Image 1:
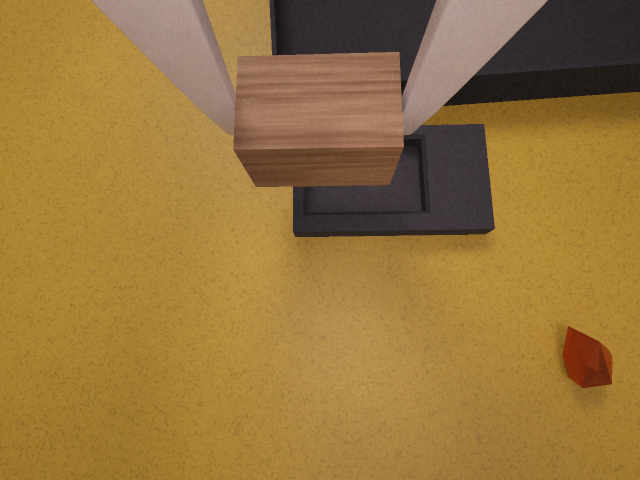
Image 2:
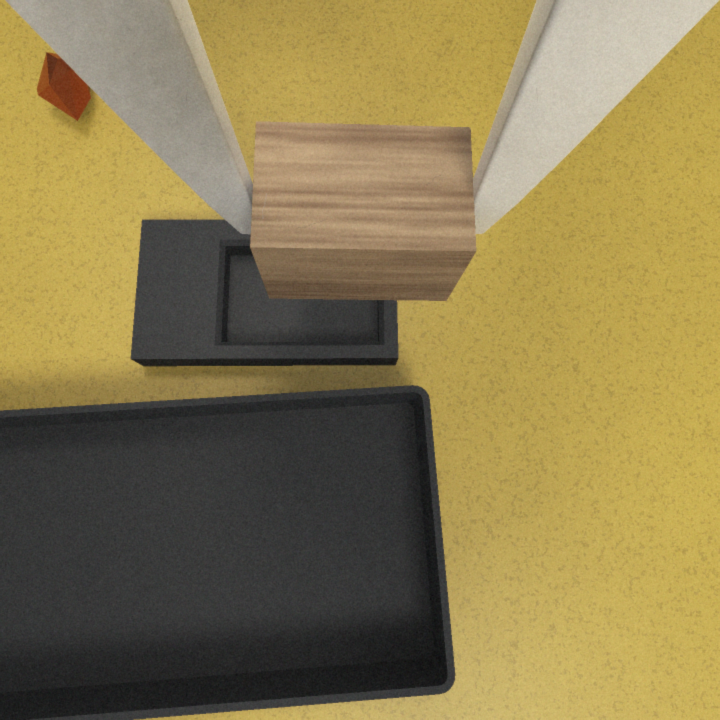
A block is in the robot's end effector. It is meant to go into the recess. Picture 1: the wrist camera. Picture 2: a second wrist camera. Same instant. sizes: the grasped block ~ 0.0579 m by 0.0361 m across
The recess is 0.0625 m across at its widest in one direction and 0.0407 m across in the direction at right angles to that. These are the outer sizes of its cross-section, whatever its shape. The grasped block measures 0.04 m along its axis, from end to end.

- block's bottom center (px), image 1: [322, 147]
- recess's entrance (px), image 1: [365, 173]
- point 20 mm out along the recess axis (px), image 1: [368, 159]
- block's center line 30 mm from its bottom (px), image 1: [319, 113]
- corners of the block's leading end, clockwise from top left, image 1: [258, 111], [386, 108], [389, 185], [255, 187]
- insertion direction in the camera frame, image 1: [0.02, 0.21, 0.98]
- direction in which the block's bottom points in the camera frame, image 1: [0.04, 0.21, 0.98]
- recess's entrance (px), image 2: [300, 291]
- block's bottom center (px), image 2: [358, 248]
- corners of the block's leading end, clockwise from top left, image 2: [273, 197], [443, 200], [446, 301], [269, 298]
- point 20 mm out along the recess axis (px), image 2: [296, 272]
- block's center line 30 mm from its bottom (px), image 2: [362, 203]
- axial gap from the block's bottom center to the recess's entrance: 38.5 mm
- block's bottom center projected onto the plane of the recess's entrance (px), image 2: [356, 288]
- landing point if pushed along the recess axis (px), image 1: [323, 177]
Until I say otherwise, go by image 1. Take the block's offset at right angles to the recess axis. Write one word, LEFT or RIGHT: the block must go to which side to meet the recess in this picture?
RIGHT
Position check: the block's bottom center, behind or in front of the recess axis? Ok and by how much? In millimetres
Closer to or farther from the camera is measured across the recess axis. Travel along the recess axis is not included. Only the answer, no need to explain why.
in front, 4.0 mm
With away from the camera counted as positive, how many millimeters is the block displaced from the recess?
-4.0 mm
